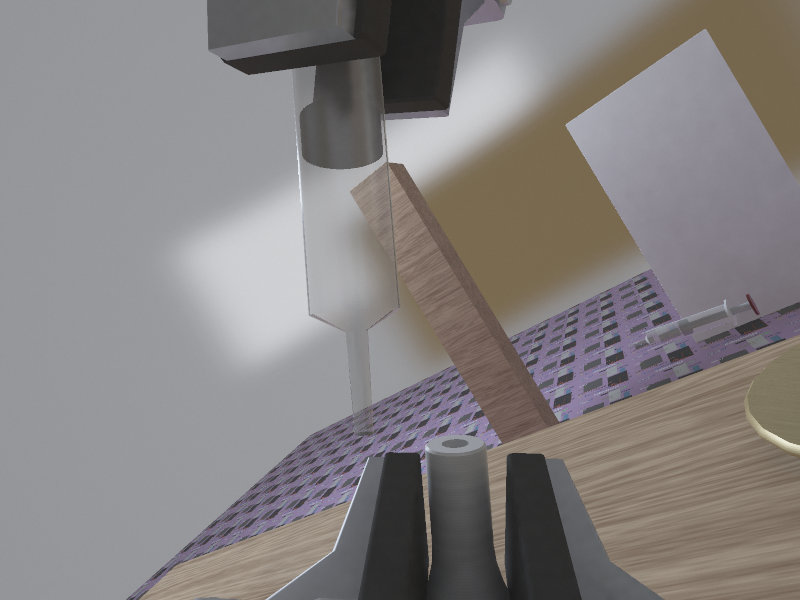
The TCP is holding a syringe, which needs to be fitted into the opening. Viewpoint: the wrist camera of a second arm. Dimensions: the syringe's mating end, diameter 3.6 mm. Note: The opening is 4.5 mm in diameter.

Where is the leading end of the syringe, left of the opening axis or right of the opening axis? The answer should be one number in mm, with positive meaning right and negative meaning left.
-14.4

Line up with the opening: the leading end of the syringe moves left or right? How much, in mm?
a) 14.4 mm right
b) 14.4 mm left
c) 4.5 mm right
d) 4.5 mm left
a

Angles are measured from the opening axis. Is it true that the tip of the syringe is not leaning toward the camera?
No

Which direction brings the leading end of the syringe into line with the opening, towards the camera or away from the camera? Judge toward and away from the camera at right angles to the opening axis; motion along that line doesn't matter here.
Away

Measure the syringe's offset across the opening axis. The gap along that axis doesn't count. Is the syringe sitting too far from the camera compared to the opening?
No

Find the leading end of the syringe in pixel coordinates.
[364, 433]

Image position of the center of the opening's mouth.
[455, 443]

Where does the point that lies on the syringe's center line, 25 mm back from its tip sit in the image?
[352, 273]

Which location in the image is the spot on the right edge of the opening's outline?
[468, 442]

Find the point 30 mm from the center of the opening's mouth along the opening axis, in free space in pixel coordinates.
[441, 264]

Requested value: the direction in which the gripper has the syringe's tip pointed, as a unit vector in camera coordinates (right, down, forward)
[0.08, 0.99, -0.06]

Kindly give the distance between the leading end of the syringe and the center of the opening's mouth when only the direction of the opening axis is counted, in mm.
4.3

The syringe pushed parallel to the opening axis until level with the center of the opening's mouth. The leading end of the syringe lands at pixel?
[366, 461]

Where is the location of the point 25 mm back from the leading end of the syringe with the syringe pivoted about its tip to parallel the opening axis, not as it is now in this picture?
[352, 272]
